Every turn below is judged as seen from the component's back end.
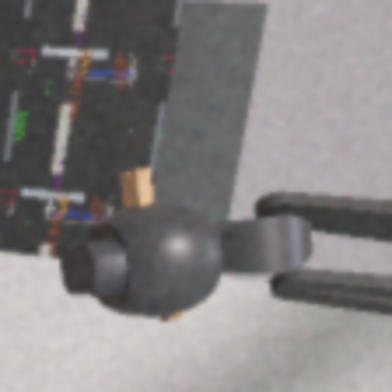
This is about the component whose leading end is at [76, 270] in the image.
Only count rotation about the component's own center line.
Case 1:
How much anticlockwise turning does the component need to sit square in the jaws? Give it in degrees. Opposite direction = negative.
-30
